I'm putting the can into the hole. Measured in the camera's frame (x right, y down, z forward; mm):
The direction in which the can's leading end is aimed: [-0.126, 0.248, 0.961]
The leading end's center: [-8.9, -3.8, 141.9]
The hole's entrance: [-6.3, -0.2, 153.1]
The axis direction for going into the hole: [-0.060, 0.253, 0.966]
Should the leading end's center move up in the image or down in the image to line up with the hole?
Down
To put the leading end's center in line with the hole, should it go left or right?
Right
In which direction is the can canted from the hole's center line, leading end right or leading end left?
Left
